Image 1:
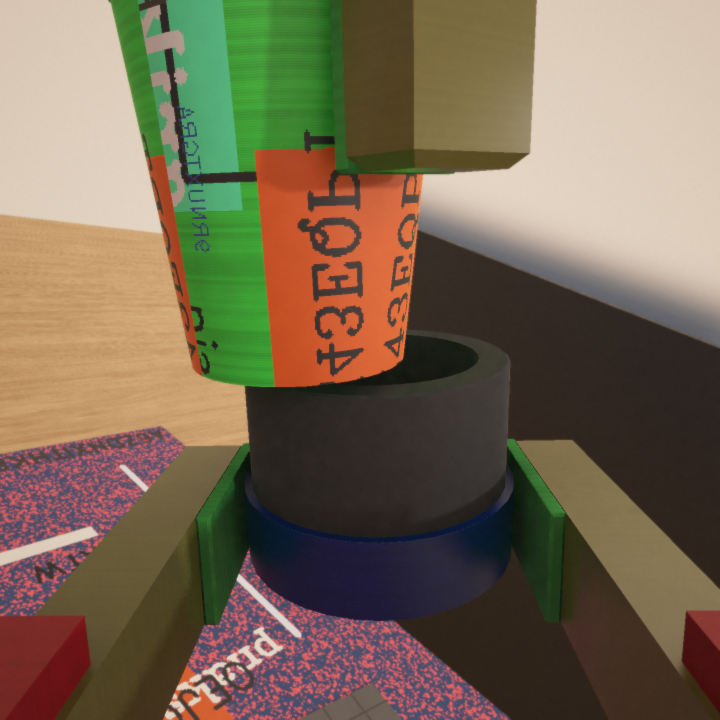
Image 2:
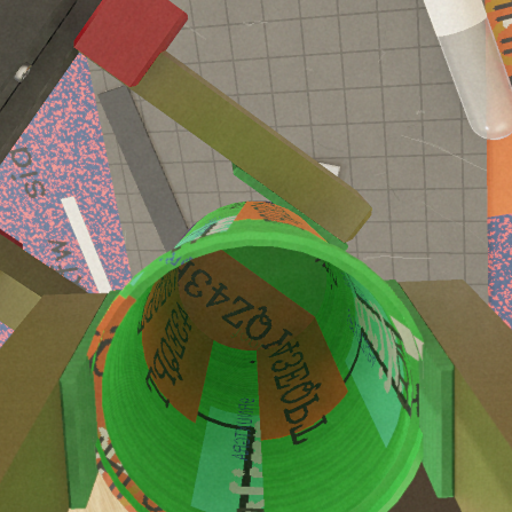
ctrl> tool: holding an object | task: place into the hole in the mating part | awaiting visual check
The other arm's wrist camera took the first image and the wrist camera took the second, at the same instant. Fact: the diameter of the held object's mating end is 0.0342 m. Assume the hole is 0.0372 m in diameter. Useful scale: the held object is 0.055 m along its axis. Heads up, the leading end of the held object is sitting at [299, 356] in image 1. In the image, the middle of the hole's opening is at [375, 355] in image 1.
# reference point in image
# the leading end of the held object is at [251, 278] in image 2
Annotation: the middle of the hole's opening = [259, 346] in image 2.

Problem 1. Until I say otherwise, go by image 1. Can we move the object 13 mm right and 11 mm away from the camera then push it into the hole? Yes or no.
Yes. It's already straight, so go ahead.
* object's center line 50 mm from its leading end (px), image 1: [281, 19]
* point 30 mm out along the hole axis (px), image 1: [372, 185]
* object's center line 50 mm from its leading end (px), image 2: [256, 387]
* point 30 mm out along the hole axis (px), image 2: [263, 414]
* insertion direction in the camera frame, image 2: [0.01, -0.13, 0.99]
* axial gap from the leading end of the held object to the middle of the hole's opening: 3 mm
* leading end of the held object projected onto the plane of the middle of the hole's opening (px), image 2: [251, 273]
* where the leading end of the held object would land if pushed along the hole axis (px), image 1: [300, 374]
